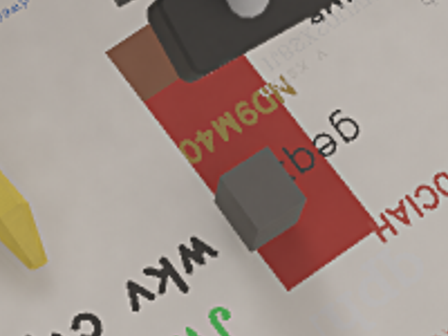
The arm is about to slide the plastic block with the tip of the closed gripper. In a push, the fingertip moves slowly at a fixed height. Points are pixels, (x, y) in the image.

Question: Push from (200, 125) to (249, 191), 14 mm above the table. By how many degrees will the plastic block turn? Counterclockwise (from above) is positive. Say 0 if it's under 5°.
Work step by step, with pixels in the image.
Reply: In the image, it goes mostly down.
The center of mass is at (259, 200).
The push's line passes through the center of mass.
Pushing down, through the center of mass, slides it with almost no turn.
Answer: 0
